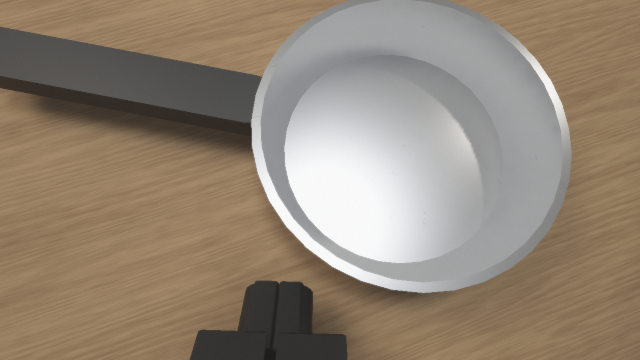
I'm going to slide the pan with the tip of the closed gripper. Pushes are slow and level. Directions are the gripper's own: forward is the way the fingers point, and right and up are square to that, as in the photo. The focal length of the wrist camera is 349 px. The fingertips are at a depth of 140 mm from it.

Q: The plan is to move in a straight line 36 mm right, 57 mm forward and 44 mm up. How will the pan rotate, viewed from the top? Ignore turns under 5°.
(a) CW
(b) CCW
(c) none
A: c

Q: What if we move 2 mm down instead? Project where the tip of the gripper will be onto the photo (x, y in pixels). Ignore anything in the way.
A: (279, 300)
